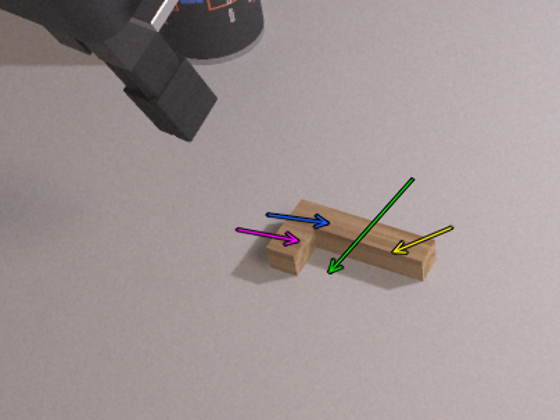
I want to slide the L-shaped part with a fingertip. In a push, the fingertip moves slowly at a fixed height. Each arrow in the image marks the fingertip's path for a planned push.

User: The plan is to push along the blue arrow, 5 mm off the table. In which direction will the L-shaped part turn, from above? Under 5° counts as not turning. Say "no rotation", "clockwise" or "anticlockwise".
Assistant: clockwise
